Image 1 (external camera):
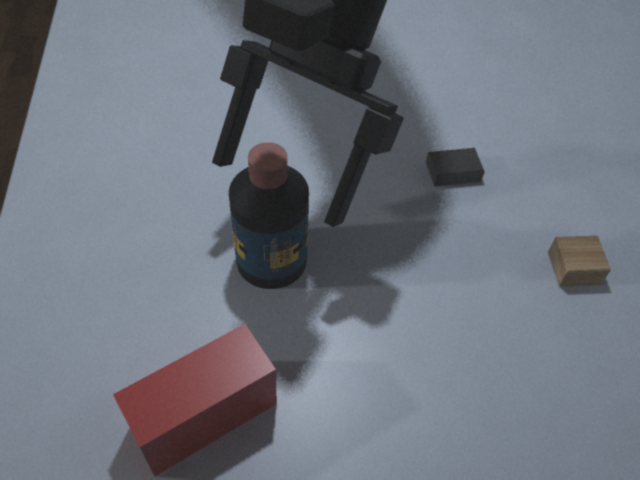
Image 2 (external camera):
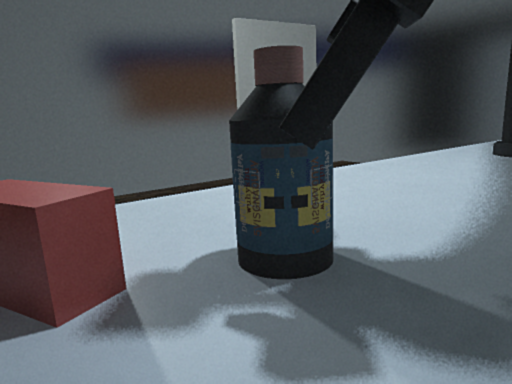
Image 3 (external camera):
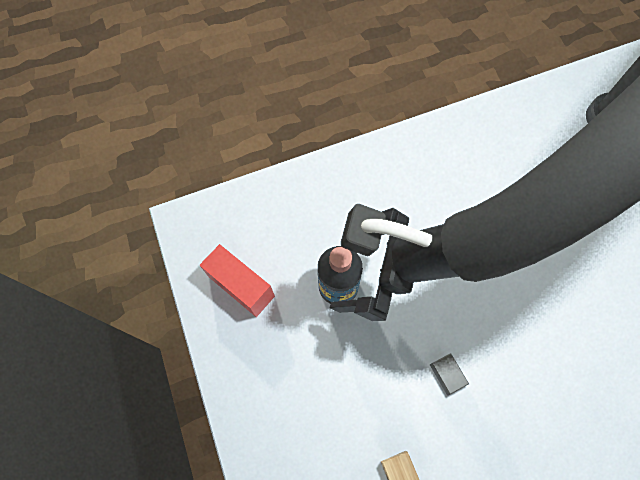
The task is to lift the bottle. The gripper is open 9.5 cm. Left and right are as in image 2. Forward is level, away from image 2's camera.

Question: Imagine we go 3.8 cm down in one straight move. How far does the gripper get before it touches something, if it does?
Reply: All the way
